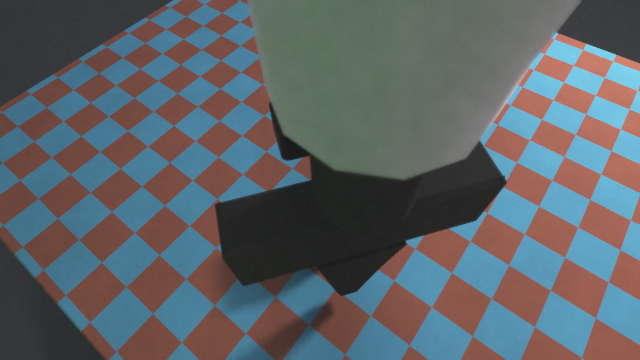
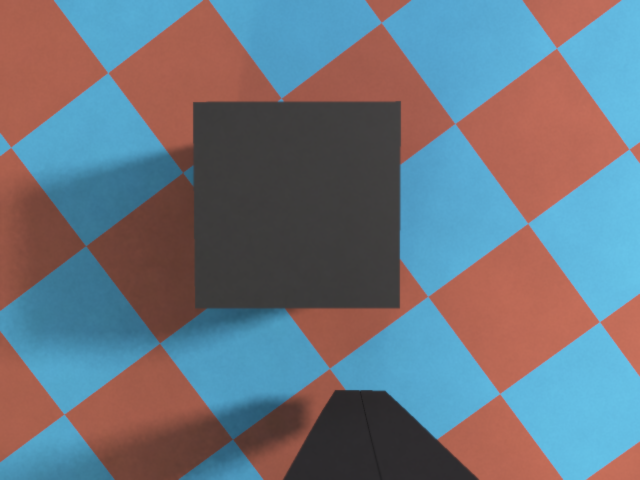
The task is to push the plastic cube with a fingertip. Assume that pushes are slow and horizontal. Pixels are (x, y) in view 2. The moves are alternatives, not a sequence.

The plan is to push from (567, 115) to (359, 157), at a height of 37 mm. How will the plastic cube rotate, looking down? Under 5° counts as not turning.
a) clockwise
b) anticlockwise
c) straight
b

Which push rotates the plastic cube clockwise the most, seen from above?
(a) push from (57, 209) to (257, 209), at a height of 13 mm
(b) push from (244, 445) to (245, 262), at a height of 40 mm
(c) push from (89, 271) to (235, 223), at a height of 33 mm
(b)

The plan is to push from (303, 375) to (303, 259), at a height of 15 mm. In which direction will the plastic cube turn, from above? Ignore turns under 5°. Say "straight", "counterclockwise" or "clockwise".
straight

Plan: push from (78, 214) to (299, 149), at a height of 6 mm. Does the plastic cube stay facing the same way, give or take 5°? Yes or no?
No

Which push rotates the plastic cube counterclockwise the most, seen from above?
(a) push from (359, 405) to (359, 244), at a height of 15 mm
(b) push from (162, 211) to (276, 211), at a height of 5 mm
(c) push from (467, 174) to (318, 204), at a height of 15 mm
(a)
